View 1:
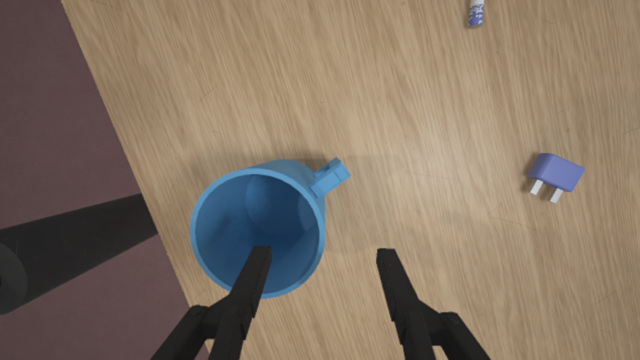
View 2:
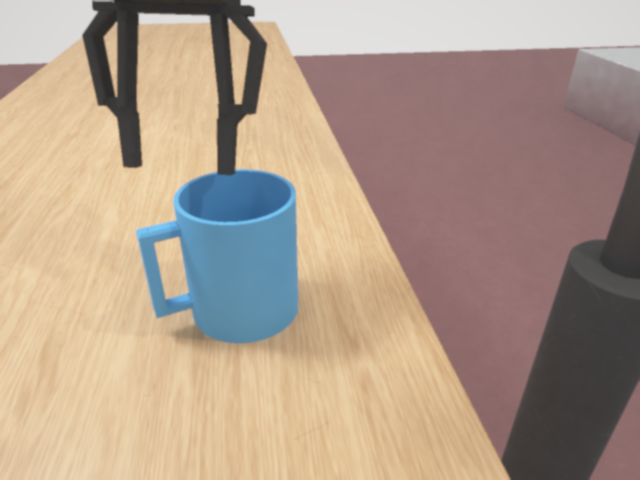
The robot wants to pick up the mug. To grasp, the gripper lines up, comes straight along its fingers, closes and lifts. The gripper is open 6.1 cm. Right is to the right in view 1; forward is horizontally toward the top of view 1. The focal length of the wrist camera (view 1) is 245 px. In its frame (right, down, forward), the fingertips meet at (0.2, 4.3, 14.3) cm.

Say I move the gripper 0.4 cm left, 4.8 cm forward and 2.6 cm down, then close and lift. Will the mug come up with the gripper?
No.
